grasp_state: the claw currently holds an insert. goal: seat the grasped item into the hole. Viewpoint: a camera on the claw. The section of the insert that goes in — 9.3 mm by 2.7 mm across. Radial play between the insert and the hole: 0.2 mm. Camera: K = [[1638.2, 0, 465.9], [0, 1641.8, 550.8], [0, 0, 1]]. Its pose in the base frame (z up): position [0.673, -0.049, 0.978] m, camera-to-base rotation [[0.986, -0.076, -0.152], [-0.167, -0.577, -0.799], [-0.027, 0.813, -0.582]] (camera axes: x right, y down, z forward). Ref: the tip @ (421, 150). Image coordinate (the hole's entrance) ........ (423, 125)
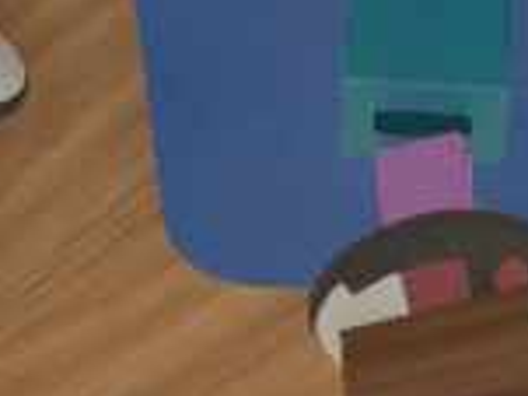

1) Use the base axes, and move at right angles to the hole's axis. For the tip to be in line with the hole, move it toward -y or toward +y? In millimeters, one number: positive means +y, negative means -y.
1.8
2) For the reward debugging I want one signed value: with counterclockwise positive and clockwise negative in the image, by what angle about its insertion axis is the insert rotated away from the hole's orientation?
17°
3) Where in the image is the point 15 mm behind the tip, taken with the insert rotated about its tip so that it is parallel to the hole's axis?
(414, 258)
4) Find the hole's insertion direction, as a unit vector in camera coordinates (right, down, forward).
[0.03, -0.81, 0.58]
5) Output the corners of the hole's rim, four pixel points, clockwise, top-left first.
(373, 109), (473, 115), (471, 140), (373, 134)
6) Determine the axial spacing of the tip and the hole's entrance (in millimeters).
1.7
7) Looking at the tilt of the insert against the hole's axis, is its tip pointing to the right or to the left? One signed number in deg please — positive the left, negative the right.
7
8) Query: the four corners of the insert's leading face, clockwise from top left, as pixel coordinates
(374, 152), (461, 130), (467, 149), (381, 171)
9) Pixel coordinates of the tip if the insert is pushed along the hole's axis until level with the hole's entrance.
(421, 139)
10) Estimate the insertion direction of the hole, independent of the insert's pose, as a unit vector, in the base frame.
[0.00, 0.00, -1.00]
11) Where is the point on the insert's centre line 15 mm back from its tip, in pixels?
(434, 259)
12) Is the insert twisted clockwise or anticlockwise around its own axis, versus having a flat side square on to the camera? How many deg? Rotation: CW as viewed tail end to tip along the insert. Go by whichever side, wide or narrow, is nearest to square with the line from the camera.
9 degrees anticlockwise
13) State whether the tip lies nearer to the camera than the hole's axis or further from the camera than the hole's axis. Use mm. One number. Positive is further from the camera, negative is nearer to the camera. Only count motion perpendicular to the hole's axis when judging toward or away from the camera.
1.8
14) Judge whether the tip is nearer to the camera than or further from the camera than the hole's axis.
further
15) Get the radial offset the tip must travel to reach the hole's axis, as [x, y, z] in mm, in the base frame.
[0.4, 1.8, 0.0]
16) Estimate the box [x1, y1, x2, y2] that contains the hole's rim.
[373, 109, 473, 140]
